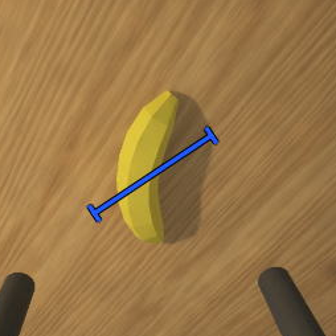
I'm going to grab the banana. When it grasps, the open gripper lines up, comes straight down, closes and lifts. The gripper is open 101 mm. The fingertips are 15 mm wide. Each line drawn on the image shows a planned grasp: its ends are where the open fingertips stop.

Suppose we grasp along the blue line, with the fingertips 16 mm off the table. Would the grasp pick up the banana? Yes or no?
No
